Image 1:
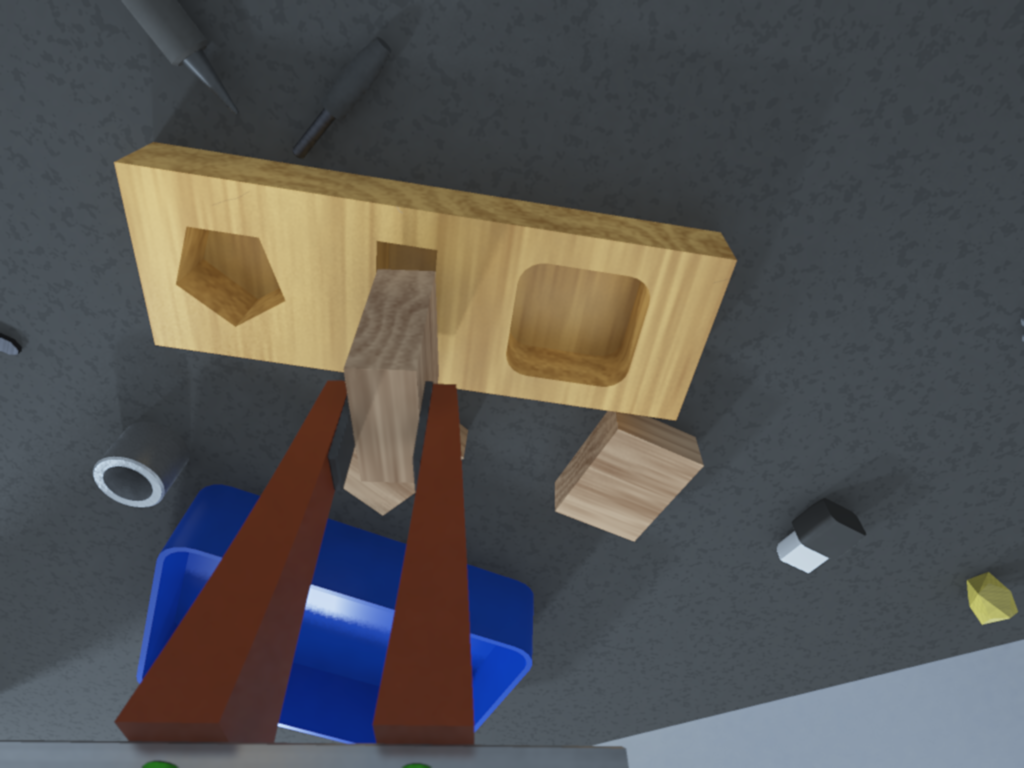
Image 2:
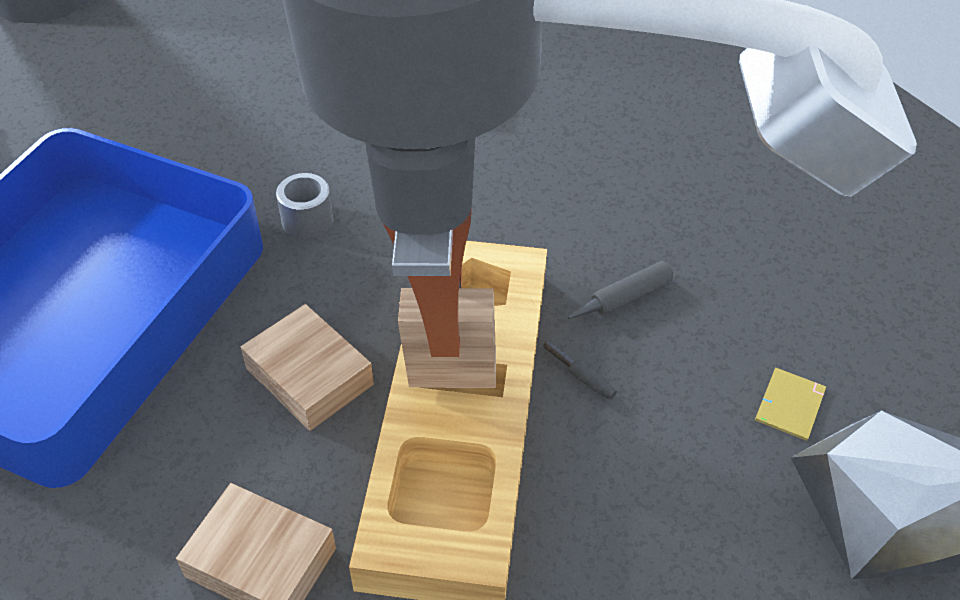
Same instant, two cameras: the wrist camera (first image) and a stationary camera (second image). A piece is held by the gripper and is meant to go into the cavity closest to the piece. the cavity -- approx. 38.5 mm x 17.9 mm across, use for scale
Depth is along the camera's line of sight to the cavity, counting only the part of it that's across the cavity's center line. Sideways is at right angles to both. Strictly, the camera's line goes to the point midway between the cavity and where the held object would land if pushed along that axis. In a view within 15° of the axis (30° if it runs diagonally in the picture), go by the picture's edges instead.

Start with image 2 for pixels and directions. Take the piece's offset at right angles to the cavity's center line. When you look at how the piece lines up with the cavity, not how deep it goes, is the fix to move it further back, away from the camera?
Yes
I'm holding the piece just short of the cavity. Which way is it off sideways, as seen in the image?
Left.
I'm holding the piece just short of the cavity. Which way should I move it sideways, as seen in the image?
Right.
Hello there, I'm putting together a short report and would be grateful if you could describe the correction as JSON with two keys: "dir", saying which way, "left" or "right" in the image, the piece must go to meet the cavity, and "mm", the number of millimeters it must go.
{"dir": "right", "mm": 3.9}
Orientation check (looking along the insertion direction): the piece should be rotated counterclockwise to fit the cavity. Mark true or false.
False
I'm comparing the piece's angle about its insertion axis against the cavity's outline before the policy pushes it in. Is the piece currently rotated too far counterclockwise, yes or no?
Yes.
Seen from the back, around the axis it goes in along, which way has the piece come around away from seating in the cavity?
Counterclockwise
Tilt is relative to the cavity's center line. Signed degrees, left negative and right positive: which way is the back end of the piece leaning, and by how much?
-3°
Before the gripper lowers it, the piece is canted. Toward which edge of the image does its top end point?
Left
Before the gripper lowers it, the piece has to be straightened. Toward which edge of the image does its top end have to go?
Right
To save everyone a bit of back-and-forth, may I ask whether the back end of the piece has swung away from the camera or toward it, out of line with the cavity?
Toward
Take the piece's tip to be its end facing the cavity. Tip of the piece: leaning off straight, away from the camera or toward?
Away
